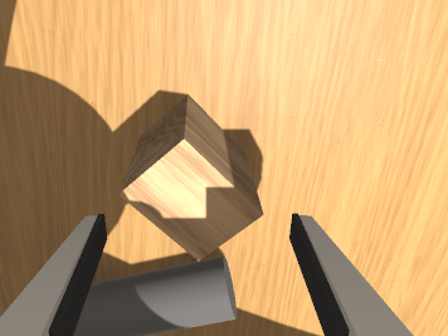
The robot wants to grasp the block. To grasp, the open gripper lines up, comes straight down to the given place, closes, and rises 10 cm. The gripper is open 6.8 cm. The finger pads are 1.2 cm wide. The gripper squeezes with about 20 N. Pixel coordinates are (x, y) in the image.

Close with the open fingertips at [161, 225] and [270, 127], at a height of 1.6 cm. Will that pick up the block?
Yes
